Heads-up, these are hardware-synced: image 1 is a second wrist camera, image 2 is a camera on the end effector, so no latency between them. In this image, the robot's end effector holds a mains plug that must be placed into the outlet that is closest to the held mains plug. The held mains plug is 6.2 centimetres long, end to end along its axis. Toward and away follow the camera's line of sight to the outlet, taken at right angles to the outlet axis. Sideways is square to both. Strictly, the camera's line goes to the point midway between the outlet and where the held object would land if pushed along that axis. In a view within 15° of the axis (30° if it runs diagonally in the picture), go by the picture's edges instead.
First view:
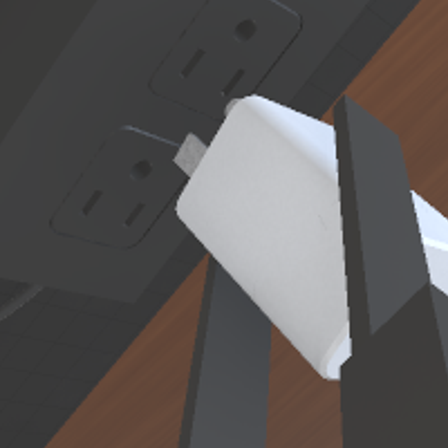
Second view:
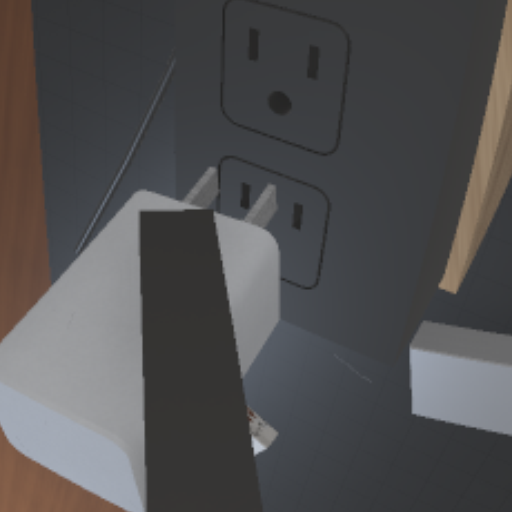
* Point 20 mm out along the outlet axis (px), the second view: (220, 279)
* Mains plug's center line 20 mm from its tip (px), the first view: (273, 184)
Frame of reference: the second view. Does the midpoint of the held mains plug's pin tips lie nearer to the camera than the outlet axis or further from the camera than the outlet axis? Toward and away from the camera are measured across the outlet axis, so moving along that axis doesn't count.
Nearer
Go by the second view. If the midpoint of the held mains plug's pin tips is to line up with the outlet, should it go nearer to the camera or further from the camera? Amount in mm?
Further, 10.8 mm
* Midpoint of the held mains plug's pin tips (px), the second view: (245, 206)
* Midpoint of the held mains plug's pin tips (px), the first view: (219, 132)
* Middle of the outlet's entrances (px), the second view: (269, 224)
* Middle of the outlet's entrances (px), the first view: (227, 53)
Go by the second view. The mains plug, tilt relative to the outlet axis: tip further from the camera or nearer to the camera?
Nearer
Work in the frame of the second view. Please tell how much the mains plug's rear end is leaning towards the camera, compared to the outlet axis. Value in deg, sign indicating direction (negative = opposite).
-4
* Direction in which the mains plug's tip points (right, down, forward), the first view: [-0.54, -0.53, 0.66]
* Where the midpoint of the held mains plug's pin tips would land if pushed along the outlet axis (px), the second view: (271, 178)
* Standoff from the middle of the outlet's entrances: 10.8 mm
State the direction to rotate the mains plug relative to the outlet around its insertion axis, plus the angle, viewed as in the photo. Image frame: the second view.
clockwise, 3°
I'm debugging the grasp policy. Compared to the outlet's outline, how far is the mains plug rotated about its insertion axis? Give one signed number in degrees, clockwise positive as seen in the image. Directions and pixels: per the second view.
-3°
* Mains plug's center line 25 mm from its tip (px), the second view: (181, 293)
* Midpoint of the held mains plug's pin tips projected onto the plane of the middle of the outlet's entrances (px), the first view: (193, 102)
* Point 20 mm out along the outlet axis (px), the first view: (279, 109)
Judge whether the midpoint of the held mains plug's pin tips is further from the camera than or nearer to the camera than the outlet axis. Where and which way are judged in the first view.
Further
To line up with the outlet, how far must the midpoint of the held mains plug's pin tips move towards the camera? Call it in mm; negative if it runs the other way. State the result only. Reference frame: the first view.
4.1
